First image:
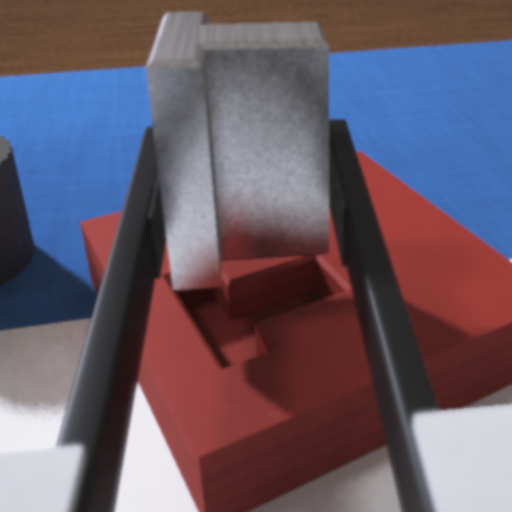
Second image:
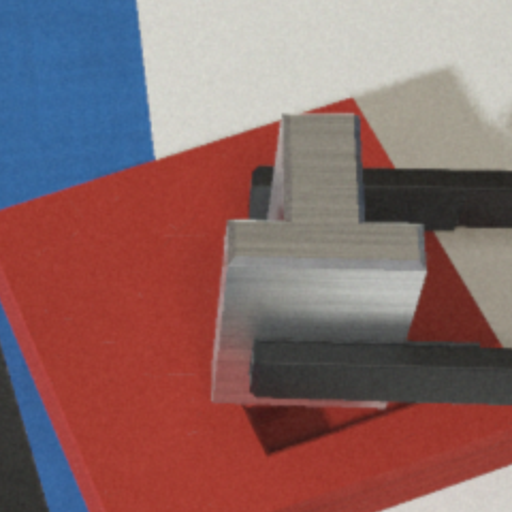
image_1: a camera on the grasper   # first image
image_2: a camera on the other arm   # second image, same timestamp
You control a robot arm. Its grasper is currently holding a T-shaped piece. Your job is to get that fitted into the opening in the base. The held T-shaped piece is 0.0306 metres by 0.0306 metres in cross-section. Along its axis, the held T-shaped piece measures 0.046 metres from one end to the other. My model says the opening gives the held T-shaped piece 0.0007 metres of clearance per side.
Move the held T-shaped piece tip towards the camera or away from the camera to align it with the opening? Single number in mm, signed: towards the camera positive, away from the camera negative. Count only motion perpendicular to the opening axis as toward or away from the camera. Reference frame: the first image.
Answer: 4
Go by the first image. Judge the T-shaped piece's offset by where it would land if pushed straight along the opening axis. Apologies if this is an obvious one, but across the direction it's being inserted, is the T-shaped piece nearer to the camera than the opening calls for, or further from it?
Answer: further
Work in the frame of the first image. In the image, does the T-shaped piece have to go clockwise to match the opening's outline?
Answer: No.
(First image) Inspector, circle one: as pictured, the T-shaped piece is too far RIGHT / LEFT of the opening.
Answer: Left
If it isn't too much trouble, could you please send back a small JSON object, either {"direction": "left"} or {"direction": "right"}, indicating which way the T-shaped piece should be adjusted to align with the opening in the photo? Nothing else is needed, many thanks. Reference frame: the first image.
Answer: {"direction": "right"}
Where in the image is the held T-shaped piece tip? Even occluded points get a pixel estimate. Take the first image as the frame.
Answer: (253, 245)
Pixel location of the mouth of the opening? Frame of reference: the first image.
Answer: (264, 292)
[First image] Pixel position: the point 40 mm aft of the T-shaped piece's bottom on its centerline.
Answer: (243, 64)
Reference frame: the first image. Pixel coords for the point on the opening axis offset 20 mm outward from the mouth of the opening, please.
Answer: (260, 212)
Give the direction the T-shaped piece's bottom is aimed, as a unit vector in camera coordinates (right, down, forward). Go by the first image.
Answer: [-0.02, 0.88, 0.47]
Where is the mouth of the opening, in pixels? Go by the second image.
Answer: (313, 354)
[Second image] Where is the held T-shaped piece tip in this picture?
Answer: (296, 336)
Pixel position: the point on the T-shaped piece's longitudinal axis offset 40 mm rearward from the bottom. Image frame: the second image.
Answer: (320, 207)
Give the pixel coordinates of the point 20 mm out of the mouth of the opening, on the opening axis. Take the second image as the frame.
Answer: (324, 297)
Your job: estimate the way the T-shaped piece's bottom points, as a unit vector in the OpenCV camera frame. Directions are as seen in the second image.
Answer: [0.06, 0.49, 0.87]
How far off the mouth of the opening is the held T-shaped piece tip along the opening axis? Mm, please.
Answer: 9 mm
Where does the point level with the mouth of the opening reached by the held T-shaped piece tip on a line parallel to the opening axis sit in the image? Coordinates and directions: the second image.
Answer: (291, 362)
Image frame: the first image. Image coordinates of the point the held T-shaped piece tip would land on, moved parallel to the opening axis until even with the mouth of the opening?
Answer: (255, 281)
